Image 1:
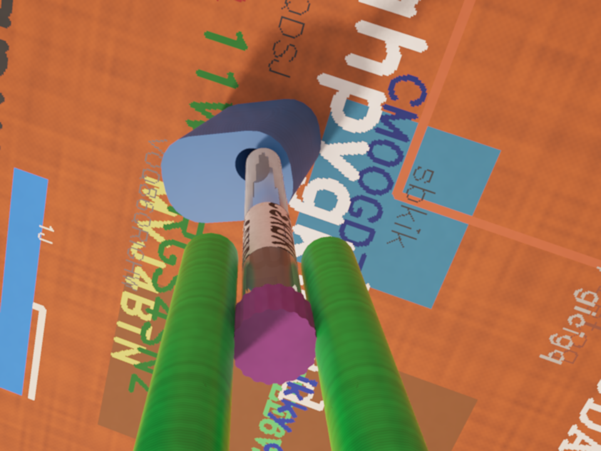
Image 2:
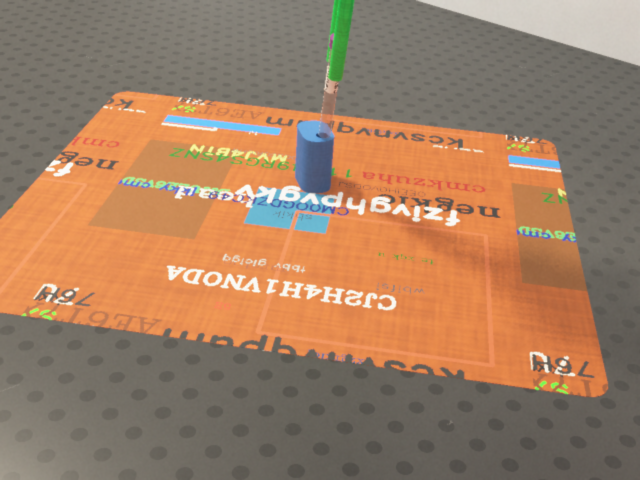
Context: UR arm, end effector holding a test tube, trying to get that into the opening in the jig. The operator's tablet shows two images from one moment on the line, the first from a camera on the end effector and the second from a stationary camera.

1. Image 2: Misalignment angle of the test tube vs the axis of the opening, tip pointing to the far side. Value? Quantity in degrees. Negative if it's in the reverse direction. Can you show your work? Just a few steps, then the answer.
If it were straight, the test tube would be seen about 64° from end-on
It's seen about 49° from end-on
Its tail end leans 64 - 49 = 15° to the near side, so its tip points to the far side
Answer: 15
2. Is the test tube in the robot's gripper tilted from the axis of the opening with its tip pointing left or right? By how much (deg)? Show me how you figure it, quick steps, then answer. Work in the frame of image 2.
Tip at (324, 134)
50 mm back along its center line: (331, 87)
If it were straight, that would be at (328, 79)
The difference has a component of 3.6 px right
At about 1.24 px/mm, that's 3.6 / 1.24 = 2.9 mm
Its tail end leans asin(2.9 / 50) = 3° that way, so its tip points left
Answer: 3° left
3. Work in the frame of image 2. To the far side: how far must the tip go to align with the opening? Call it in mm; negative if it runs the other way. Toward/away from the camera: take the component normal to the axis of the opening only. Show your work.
Image 2: tip at (324, 134), opening at (322, 135)
Image 1: tip at (263, 164), opening at (252, 165)
Let g be the gap along the axis, d the offset away from image 2's camera, and s the offset to the right in image 2
s ≈ 2.0 mm
In image 2 it looks 0.5 mm out along the axis: 0.9 g + 0.44 d = 0.5
In image 1 it looks 2.0 mm across the axis (right is positive): -0.84 d - 0.54 s = 2.0
Solving: g = 2.3 mm, d = -3.7 mm
Answer: 3.7
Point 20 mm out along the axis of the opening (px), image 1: (232, 186)
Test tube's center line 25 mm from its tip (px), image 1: (265, 191)
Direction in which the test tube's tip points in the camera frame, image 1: [-0.07, -0.36, 0.93]
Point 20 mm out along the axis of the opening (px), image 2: (323, 113)
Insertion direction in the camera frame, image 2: [-0.06, 0.83, 0.56]
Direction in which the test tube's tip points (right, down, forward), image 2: [-0.10, 0.65, 0.75]
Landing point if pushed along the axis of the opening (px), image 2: (324, 137)
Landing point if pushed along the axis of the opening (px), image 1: (265, 162)
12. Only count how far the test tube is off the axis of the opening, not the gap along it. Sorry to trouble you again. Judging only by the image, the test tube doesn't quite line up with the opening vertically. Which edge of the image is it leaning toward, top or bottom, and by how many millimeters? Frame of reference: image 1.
Top, 1.3 mm
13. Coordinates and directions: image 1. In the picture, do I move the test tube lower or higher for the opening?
Move it lower in the picture.
